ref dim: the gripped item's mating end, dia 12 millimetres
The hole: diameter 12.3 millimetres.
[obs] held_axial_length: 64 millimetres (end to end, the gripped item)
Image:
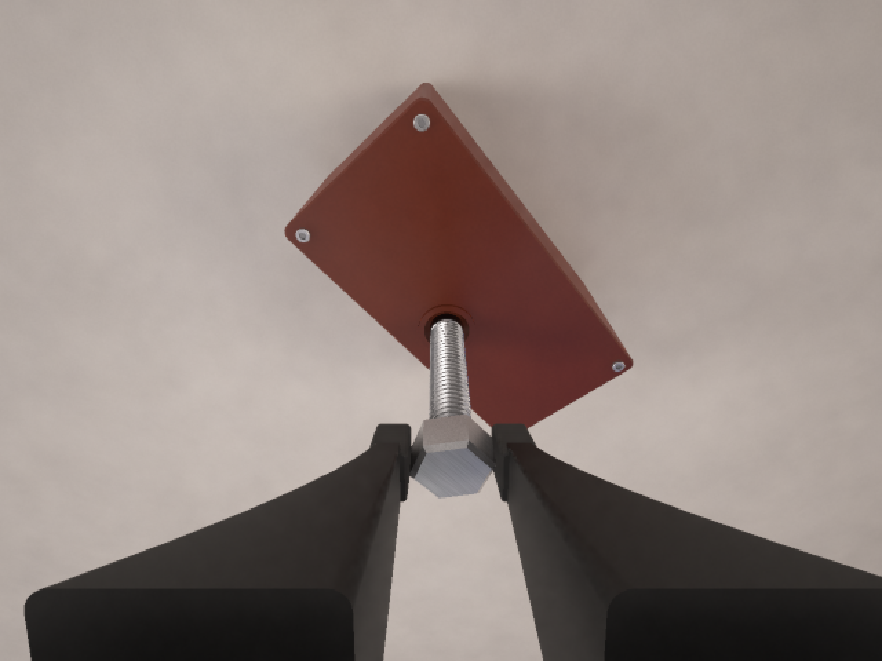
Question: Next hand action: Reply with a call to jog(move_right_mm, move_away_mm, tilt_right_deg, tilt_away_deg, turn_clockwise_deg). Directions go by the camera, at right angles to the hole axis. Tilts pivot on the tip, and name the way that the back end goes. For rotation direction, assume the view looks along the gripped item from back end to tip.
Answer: jog(0.0, 0.0, 0, 0, 0)
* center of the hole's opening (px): [446, 331]
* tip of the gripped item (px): [446, 332]
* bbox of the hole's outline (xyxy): [429, 316, 463, 345]
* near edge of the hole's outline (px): [446, 316]
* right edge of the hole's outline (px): [463, 330]
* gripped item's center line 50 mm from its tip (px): [450, 433]
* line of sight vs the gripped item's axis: 32°
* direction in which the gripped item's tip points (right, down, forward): [0.00, -0.52, 0.85]
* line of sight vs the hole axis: 32°
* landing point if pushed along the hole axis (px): [446, 331]
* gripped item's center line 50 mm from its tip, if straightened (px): [451, 433]
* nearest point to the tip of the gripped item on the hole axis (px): [446, 332]
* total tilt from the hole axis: 0°
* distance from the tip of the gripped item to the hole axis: 0 mm
